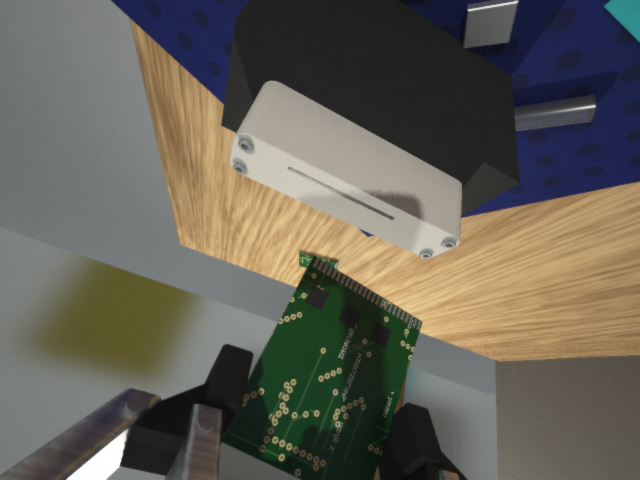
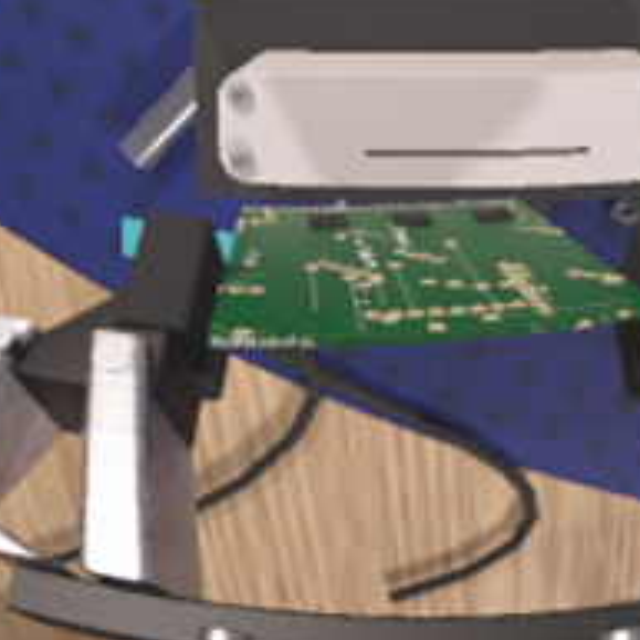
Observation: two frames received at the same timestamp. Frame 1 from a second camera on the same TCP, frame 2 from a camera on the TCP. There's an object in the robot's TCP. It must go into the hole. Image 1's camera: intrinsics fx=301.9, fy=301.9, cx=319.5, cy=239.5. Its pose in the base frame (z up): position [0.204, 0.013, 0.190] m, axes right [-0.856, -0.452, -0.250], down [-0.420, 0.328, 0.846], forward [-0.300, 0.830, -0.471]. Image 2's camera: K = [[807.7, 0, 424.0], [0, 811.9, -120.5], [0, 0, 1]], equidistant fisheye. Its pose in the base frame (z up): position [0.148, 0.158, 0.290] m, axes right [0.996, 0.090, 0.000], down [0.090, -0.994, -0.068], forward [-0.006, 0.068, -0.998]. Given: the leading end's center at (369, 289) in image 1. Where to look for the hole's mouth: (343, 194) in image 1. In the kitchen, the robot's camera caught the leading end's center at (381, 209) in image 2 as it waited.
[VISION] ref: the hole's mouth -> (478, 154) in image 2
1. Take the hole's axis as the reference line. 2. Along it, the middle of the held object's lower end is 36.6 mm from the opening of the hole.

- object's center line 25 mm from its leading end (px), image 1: (343, 352)
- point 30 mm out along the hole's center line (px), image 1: (326, 255)
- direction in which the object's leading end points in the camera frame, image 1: [0.43, -0.81, 0.41]
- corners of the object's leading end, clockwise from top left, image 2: (245, 206), (513, 198), (513, 206), (246, 214)
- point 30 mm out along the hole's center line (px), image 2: (488, 195)
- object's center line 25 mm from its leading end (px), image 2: (399, 245)
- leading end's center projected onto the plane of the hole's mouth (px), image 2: (390, 156)
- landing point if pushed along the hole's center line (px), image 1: (383, 213)
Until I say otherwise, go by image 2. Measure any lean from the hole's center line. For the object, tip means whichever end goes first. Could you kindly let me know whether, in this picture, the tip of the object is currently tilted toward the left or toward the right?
The tip is tilted toward the left.
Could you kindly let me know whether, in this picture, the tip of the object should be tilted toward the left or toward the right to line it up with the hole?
The tip should be tilted toward the right.
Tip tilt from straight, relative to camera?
6° away from the camera.
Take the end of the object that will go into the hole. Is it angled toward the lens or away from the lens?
Away from the lens
